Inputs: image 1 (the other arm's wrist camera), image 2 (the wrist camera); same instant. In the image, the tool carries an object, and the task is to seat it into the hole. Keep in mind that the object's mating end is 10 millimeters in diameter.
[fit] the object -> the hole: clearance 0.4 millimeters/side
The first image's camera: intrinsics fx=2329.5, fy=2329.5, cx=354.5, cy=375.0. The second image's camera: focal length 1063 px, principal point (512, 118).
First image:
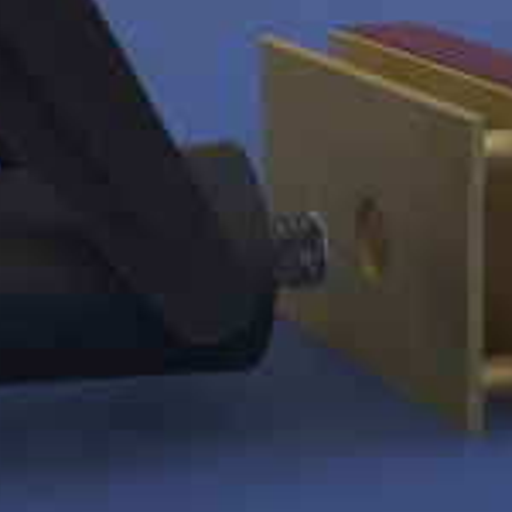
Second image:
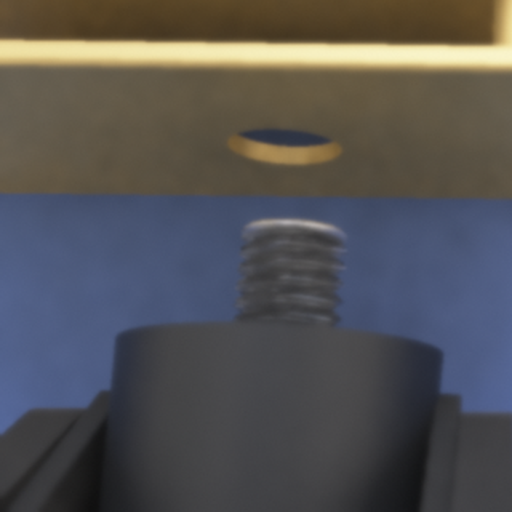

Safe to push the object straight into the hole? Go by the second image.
No. Shift the object 1.6 mm left and 0.7 mm away from the camera. Then slide it straight in.
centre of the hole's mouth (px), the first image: (371, 240)
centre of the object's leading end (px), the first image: (316, 247)
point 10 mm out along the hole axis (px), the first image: (299, 248)
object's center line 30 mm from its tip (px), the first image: (86, 270)
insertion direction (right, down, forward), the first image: [0.92, -0.13, 0.38]
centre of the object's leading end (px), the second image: (295, 231)
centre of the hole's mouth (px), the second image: (285, 147)
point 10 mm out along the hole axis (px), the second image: (276, 248)
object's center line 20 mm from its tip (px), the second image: (274, 454)
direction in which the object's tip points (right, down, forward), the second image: [0.02, -0.94, 0.35]
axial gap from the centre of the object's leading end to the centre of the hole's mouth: 8.4 mm
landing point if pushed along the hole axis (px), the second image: (302, 146)
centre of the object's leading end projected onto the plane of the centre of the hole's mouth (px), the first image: (377, 240)
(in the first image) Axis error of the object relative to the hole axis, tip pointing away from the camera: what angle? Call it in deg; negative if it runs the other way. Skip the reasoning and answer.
-1
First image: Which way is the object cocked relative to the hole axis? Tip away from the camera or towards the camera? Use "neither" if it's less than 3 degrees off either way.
neither
